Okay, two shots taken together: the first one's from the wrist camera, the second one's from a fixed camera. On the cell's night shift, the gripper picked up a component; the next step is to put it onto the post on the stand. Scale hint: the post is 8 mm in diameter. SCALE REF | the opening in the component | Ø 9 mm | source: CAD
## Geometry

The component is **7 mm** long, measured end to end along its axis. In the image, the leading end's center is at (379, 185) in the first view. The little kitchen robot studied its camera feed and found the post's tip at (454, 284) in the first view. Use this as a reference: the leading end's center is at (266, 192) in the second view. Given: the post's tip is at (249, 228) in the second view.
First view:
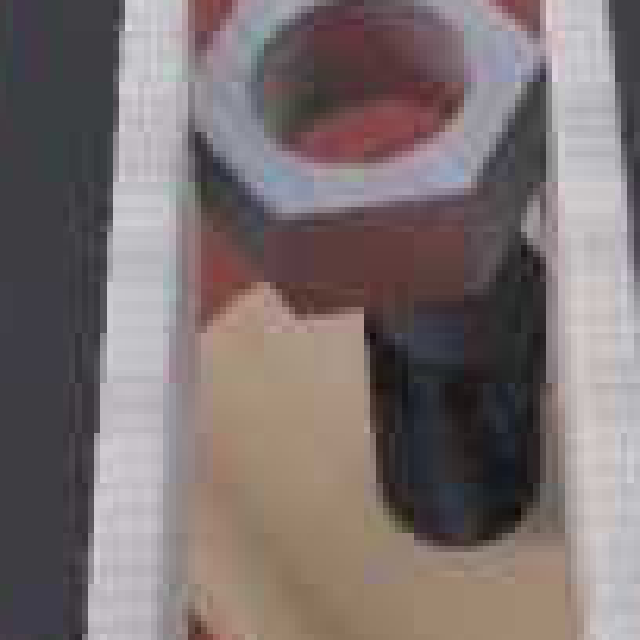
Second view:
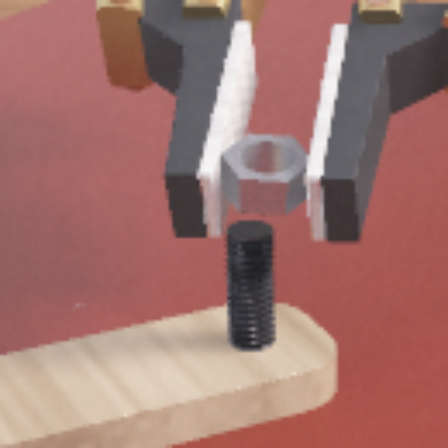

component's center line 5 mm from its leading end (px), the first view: (365, 107)
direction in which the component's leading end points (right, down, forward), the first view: [0.06, 0.70, 0.71]
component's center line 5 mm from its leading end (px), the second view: (267, 166)
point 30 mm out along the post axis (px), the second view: (246, 53)
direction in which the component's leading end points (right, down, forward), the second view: [-0.09, 0.83, 0.56]
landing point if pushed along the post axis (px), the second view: (266, 232)
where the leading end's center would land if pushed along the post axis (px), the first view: (383, 260)
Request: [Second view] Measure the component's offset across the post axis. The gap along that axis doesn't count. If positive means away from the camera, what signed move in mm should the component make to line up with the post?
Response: +1.7 mm
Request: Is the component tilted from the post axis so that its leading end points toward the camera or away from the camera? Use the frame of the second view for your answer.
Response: away
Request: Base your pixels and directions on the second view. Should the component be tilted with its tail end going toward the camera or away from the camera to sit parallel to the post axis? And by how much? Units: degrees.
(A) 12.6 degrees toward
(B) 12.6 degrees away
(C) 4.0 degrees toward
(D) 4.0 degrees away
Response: B
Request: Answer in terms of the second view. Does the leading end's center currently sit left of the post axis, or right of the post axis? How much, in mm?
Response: right, 2.7 mm
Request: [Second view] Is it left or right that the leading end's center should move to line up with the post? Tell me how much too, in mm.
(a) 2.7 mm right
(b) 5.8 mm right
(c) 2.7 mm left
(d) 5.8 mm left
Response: c
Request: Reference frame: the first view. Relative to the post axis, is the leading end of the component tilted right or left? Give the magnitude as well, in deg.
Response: right, 4.5 degrees
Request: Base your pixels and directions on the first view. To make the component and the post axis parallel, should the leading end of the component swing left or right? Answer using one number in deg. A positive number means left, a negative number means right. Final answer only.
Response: 4.5
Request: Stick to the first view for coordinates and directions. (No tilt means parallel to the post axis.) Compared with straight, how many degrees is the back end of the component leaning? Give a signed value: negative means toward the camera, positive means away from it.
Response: +12.1°
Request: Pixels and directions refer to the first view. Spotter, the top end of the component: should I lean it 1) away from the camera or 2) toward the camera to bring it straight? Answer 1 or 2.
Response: 2
